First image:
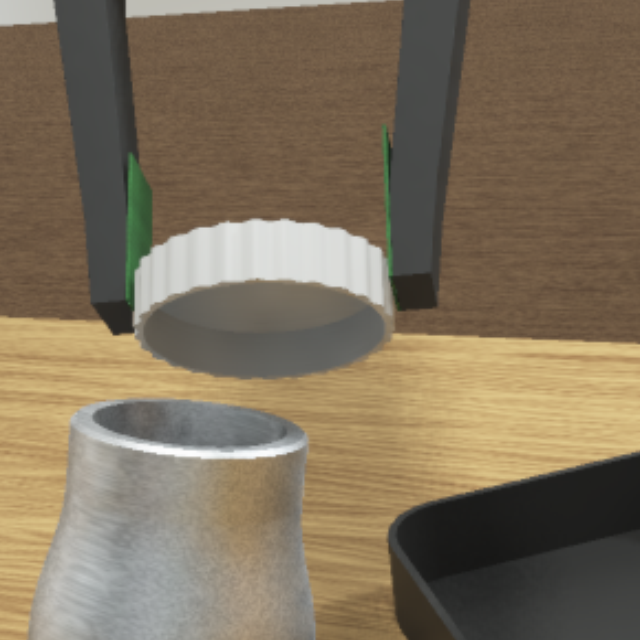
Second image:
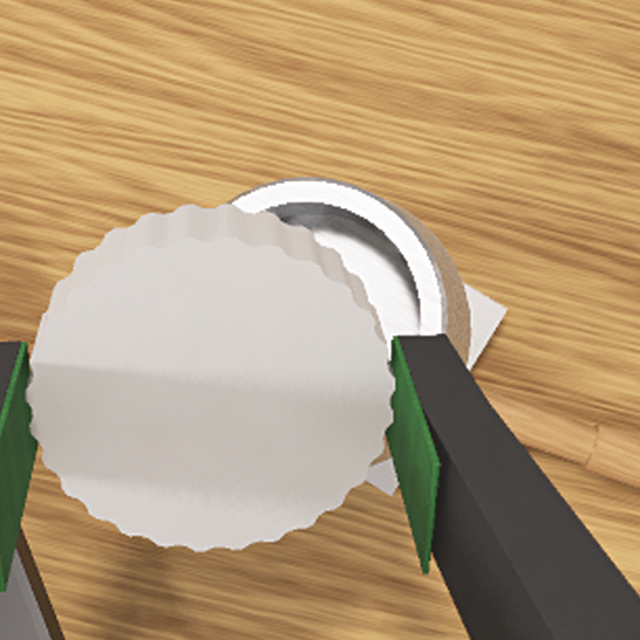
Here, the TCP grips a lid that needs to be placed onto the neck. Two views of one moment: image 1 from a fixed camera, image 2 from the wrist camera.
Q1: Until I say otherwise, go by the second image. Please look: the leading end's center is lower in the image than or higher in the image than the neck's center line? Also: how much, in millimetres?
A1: 8.6 mm lower

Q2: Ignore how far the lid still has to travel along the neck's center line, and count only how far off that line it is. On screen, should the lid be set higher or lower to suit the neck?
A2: higher

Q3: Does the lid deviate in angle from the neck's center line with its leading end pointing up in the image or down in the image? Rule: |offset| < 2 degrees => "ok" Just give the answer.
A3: up

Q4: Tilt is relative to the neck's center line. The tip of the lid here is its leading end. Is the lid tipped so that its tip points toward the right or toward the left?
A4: Its tip points toward the left.

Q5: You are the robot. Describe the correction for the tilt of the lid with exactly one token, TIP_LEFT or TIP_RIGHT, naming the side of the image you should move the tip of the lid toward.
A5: TIP_RIGHT

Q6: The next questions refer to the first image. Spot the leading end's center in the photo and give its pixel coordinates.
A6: [263, 333]

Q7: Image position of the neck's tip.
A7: [189, 423]

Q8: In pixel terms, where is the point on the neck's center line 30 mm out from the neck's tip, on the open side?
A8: [202, 276]

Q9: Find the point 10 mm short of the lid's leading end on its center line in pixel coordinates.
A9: [263, 288]

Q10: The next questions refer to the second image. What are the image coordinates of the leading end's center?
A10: [213, 365]

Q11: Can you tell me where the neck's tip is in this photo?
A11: [304, 317]

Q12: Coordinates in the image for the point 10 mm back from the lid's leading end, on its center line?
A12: [214, 398]

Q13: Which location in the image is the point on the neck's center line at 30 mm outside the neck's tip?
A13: [281, 304]

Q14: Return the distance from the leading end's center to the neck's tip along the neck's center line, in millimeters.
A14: 18.7

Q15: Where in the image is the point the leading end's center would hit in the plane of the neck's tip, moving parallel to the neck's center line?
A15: [234, 367]

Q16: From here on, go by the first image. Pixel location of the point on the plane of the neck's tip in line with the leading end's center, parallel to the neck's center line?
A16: [255, 422]

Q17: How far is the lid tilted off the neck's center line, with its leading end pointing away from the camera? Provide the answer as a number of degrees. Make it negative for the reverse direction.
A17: -32

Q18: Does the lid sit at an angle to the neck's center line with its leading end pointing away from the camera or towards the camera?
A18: towards
